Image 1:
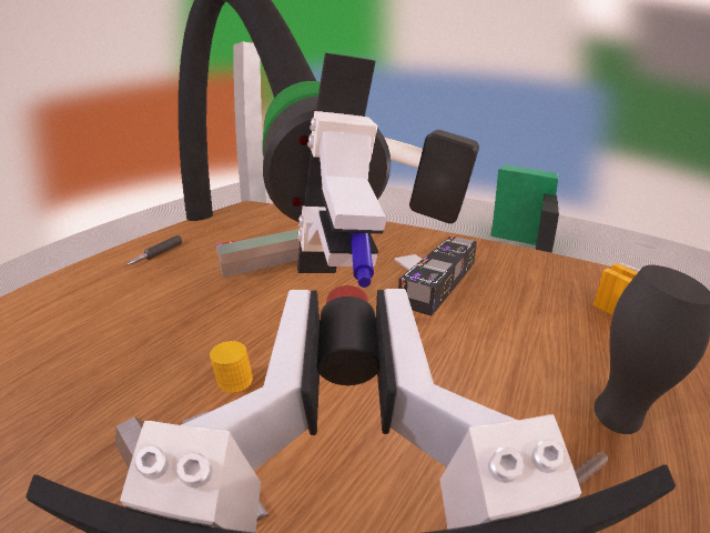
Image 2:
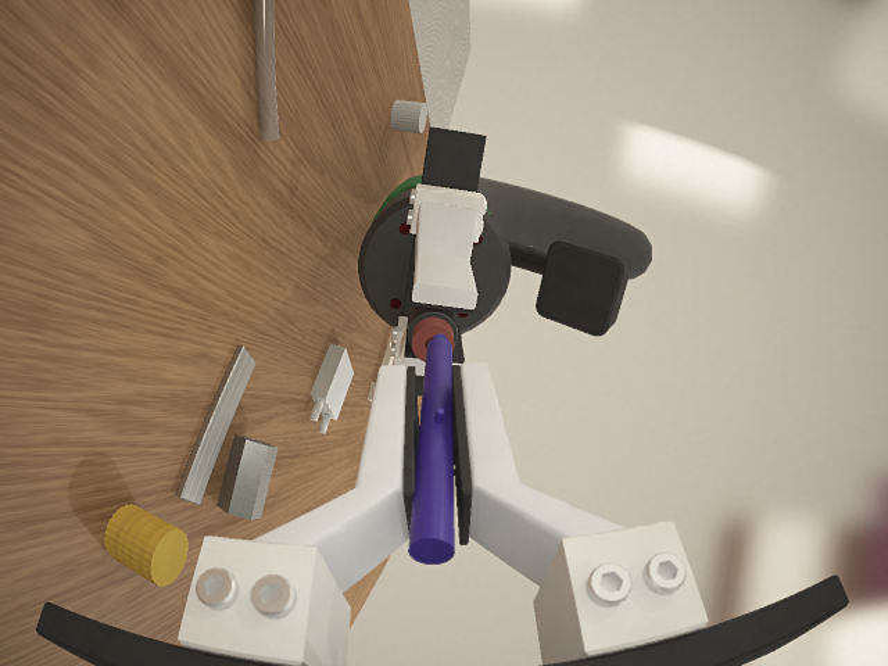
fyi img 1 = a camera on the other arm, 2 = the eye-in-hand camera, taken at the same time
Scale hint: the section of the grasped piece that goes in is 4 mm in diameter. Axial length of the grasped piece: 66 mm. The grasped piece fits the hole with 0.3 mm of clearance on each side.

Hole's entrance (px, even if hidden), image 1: (347, 301)
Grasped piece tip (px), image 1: (364, 282)
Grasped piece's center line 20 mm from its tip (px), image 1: (360, 248)
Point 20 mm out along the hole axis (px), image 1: (346, 260)
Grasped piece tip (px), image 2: (439, 340)
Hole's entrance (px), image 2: (433, 344)
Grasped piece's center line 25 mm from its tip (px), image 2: (437, 392)
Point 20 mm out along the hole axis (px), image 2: (434, 381)
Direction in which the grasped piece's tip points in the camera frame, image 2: [0.01, -0.43, 0.90]
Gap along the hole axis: 7.4 mm
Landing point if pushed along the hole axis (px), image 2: (439, 328)
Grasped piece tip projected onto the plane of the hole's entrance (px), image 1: (365, 298)

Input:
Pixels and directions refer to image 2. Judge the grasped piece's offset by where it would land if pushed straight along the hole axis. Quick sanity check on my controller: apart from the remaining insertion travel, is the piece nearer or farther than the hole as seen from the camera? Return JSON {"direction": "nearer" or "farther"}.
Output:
{"direction": "nearer"}

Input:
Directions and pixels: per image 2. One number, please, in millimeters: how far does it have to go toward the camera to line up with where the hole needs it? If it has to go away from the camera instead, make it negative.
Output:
-5.0 mm

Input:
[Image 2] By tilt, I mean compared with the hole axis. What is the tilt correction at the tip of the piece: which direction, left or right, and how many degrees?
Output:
Left, 3°

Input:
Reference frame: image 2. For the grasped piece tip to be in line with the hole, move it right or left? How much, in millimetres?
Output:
1.9 mm left
